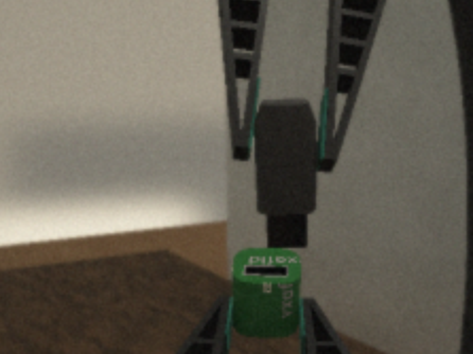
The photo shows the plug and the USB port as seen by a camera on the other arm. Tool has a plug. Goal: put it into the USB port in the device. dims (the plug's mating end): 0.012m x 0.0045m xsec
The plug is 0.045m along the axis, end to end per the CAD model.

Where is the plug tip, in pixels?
(287, 244)
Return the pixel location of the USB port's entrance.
(266, 270)
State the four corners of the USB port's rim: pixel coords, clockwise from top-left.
(245, 265), (286, 266), (287, 275), (244, 274)
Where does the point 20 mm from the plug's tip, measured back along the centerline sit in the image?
(286, 184)
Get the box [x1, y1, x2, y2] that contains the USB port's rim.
[244, 265, 287, 275]
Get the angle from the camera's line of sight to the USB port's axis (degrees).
58
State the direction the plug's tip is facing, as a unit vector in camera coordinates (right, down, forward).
[0.02, 0.88, 0.48]
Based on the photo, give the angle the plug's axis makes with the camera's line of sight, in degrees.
60
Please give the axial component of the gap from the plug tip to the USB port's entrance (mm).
6.3
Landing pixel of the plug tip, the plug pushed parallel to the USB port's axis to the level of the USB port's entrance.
(286, 262)
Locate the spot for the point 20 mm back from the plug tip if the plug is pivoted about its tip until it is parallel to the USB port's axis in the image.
(289, 184)
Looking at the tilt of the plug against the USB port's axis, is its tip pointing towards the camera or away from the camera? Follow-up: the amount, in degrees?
0°
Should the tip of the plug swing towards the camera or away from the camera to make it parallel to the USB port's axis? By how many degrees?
0°
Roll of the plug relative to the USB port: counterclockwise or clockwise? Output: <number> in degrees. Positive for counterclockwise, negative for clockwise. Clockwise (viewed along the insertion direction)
0
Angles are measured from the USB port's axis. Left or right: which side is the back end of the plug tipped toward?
Left
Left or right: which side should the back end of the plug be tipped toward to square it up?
Right
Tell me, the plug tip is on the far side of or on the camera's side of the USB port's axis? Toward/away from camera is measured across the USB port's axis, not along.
Far side
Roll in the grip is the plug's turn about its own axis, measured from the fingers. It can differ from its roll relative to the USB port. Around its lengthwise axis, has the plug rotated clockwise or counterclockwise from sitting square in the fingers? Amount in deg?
1° clockwise
